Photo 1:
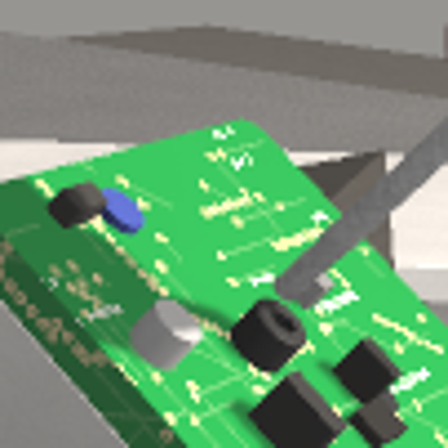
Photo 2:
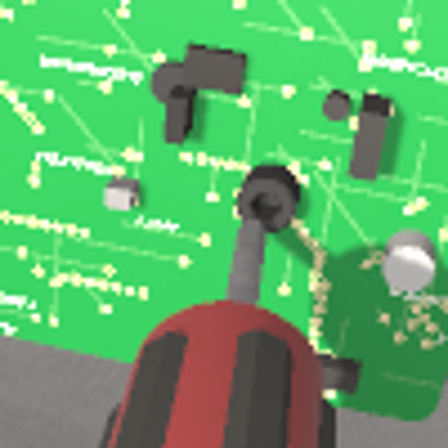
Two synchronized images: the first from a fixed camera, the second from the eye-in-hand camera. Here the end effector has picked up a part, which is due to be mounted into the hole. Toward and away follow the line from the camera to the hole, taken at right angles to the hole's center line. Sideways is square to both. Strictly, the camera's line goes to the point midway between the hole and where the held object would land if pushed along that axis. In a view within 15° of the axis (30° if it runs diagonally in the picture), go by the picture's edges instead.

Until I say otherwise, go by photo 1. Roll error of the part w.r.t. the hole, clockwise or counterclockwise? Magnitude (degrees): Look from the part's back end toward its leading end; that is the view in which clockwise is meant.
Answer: Unclear from this view: somewhere between 19° clockwise and 18° counterclockwise. A closer look or another angle would help.

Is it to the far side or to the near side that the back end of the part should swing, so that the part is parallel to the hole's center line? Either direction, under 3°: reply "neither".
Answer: far side

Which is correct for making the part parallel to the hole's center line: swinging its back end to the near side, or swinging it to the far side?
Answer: far side

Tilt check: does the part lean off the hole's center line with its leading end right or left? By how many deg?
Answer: left, 3°

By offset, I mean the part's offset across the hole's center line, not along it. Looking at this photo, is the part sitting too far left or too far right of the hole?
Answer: It's sitting too far left.

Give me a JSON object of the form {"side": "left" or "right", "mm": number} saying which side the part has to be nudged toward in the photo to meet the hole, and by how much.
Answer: {"side": "right", "mm": 2.6}

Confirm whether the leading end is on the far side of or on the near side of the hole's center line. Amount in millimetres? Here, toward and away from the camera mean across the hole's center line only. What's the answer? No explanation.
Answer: far side, 1.6 mm

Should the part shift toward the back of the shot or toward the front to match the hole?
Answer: Toward the front
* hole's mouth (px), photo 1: (283, 320)
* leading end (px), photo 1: (283, 291)
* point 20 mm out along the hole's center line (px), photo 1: (381, 217)
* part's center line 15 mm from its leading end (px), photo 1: (356, 223)
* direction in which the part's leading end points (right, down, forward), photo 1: [-0.51, 0.56, 0.65]
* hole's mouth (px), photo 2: (265, 207)
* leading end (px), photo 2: (252, 230)
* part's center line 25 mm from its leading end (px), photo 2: (240, 310)
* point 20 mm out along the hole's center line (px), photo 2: (241, 273)
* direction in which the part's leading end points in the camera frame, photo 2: [0.08, -0.42, 0.90]
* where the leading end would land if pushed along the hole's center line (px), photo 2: (255, 223)
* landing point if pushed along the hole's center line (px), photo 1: (272, 302)

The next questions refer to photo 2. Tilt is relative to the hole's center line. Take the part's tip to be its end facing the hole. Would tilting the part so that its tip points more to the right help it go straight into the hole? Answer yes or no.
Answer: yes

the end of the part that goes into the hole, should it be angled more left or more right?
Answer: right
